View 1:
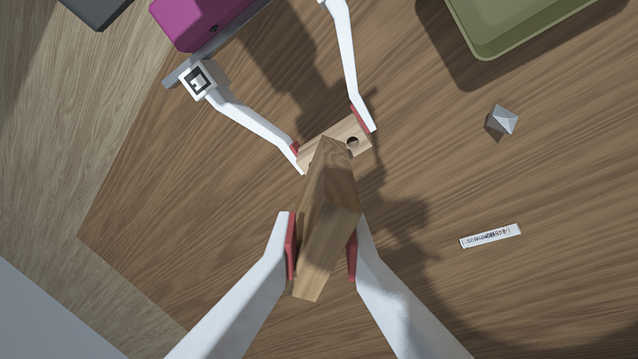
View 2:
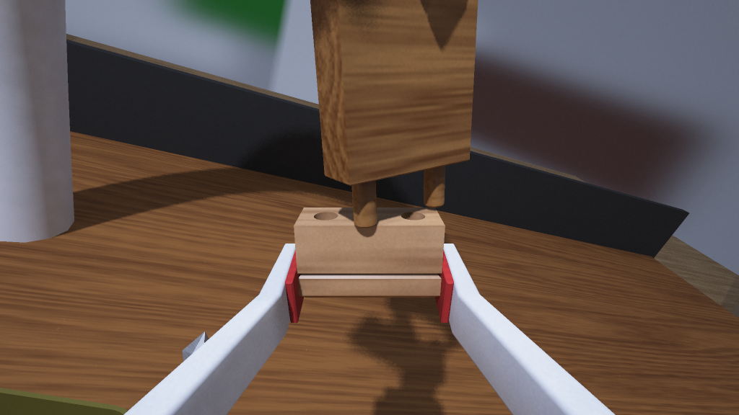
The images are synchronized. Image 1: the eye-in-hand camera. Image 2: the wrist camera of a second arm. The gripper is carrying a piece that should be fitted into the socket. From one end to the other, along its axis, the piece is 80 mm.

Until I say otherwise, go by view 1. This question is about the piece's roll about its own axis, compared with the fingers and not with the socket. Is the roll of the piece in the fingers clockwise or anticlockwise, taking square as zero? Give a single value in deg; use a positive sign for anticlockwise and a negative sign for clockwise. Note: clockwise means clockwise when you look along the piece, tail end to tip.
-21
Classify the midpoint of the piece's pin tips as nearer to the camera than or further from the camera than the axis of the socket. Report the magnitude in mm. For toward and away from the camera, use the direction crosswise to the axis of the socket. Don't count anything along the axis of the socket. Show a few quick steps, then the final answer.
View 1: tip at (319, 163), socket at (333, 154)
View 2: tip at (401, 214), socket at (369, 216)
Let g be the gap along the axis, d the offset away from view 1's camera, and s the offset to the right in view 1
s ≈ -8.1 mm
In view 1 it looks 4.5 mm out along the axis: 0.4 g + 0.91 d + 0.05 s = 4.5
In view 2 it looks 0.6 mm out along the axis: 0.94 g + 0.28 d + 0.19 s = 0.6
Solving: g = 0.8 mm, d = 5.1 mm
Answer: Further, 5.1 mm
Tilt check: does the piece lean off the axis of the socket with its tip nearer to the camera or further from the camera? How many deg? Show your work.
If it were straight, the piece would be seen about 25° from end-on
It's seen about 23° from end-on
Its tail end leans 25 - 23 = 2° nearer to the camera, so its tip points further from the camera
Answer: Further, 2°
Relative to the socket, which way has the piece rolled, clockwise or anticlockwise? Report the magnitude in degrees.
Anticlockwise, 34°
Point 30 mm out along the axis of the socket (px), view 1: (334, 179)
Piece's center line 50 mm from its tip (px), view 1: (319, 209)
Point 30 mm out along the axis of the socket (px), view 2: (369, 111)
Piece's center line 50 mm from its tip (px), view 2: (399, 26)
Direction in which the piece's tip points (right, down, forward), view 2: [0.04, 0.94, 0.33]
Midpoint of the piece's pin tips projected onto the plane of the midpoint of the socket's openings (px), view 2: (401, 216)
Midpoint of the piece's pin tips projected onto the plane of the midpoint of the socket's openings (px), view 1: (319, 162)
